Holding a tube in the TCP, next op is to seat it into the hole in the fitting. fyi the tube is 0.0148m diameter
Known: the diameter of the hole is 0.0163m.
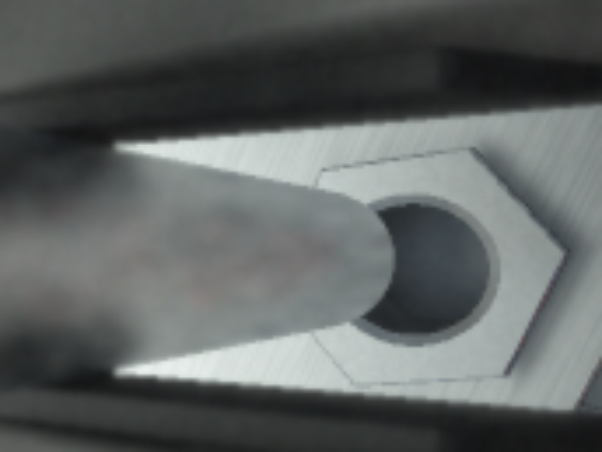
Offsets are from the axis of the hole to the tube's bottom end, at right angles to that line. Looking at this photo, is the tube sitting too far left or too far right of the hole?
It's sitting too far left.

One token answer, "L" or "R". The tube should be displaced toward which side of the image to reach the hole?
R

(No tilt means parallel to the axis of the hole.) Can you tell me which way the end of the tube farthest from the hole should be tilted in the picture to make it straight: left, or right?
Left

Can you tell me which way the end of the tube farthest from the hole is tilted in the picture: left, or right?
Right

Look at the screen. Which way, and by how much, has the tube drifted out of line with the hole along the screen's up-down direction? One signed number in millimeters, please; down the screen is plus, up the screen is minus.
-3.0 mm

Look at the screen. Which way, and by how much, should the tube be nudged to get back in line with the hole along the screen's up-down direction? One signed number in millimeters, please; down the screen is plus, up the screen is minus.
+3.0 mm

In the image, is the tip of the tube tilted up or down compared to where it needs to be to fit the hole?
down

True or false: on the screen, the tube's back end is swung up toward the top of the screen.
True

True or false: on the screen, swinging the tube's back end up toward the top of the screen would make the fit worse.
True
